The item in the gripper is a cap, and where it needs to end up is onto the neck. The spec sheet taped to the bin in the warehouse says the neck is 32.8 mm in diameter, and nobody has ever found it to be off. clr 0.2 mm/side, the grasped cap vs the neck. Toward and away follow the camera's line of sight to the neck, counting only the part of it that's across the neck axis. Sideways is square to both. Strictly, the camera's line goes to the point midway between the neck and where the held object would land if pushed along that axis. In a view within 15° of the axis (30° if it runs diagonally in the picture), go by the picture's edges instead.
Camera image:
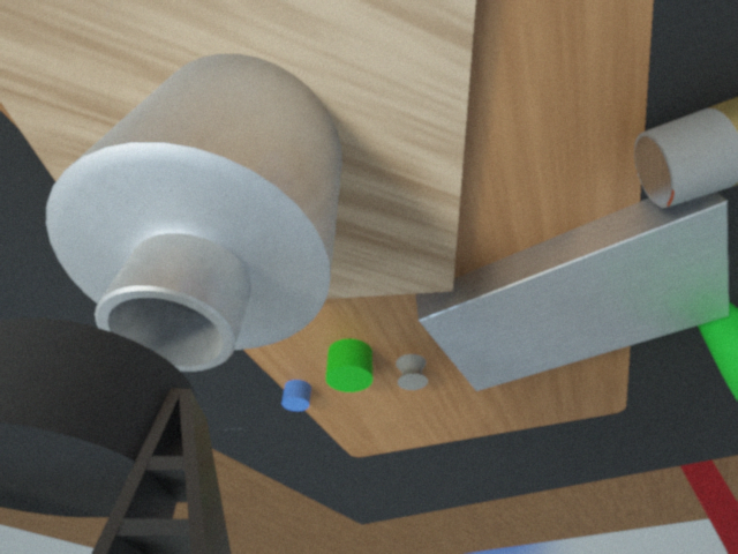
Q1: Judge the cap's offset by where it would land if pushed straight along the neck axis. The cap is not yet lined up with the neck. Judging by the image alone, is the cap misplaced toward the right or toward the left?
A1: Toward the left
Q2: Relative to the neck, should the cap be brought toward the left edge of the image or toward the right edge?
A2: It should be brought toward the right edge.
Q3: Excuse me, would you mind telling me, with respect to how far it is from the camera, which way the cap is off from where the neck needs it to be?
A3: Too near the camera
